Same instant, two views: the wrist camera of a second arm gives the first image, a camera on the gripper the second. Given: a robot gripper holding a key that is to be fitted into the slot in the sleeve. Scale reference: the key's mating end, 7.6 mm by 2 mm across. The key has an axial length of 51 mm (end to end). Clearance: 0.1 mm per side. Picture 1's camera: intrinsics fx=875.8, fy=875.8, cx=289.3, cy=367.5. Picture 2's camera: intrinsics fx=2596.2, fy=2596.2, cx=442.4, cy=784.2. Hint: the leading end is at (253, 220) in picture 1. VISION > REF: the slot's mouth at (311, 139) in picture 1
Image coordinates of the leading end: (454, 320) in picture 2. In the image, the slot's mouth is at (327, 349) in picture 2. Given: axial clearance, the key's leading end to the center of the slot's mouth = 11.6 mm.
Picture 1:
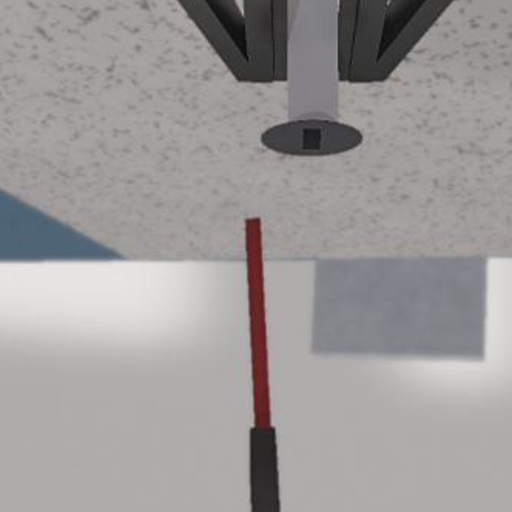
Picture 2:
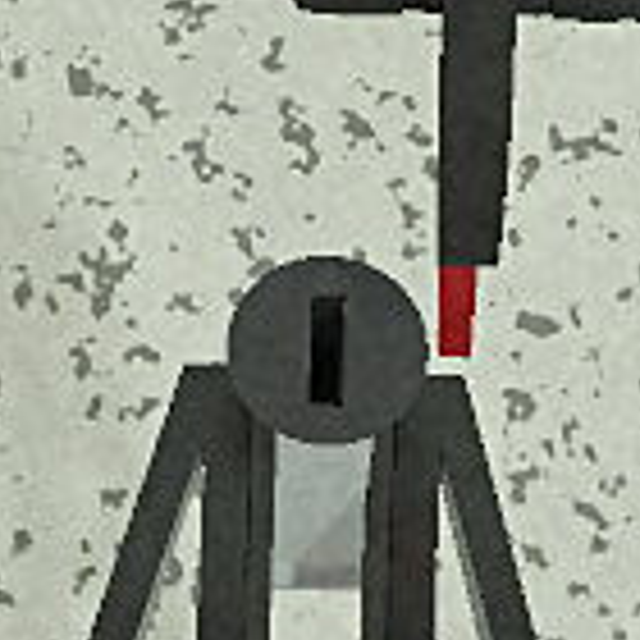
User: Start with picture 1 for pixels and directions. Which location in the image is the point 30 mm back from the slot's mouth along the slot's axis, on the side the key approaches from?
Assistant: (312, 364)
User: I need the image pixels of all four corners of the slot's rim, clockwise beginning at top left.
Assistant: (303, 128), (321, 128), (319, 149), (302, 149)
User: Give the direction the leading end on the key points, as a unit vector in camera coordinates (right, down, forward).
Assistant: [-0.05, -1.00, 0.08]
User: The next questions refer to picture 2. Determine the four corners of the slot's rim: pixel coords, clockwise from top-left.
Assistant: (312, 294), (346, 295), (343, 406), (308, 404)
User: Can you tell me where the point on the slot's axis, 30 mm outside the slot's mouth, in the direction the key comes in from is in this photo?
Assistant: (344, 139)
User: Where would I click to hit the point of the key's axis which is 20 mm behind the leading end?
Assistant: (463, 169)
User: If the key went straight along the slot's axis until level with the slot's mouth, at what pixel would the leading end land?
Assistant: (440, 389)
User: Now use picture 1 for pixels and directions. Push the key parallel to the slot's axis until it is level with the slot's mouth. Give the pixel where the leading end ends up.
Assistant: (253, 132)
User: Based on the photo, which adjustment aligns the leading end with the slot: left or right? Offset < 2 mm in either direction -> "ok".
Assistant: right
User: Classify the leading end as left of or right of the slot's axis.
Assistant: left
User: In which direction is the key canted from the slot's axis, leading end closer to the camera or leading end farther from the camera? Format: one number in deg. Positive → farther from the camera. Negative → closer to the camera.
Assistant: -1
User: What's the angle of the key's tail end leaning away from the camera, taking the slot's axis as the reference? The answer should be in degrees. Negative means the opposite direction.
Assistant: 1
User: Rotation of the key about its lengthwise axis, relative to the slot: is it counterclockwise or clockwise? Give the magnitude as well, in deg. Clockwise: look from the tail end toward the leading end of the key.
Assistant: 0°
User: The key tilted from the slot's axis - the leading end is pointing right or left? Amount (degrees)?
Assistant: 3° left
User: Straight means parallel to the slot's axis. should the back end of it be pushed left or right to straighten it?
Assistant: left
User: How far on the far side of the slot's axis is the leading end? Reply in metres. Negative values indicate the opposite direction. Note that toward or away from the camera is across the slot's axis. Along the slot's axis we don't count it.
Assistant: -0.002
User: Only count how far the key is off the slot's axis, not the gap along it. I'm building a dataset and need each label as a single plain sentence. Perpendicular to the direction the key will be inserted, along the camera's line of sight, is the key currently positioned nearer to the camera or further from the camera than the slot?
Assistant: It is positioned nearer to the camera.
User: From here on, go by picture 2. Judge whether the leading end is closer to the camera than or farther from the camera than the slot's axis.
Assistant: closer
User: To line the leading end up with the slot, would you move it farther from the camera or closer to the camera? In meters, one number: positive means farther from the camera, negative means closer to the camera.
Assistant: 0.002
